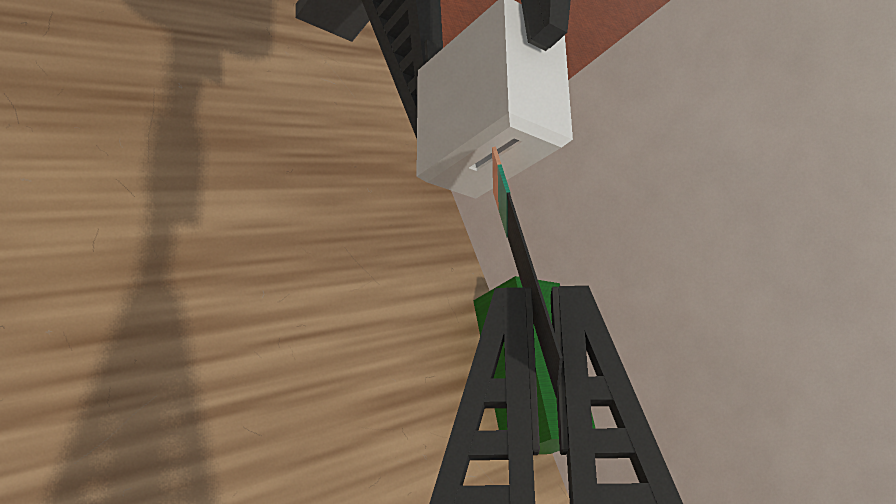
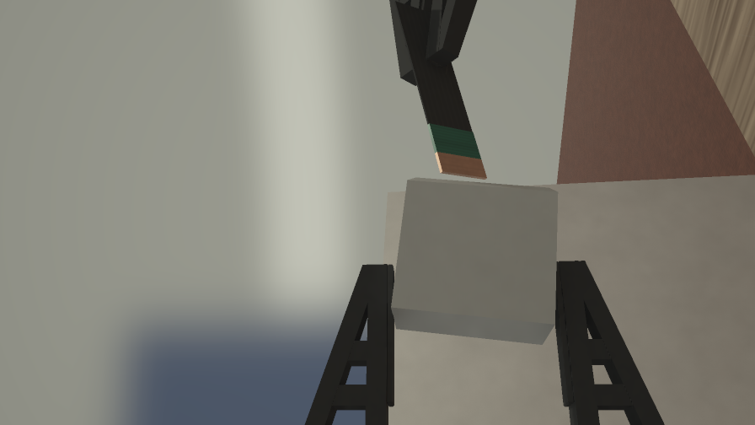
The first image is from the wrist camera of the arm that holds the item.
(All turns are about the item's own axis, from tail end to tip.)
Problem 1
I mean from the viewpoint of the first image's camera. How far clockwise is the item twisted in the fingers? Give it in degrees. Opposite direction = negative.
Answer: 0
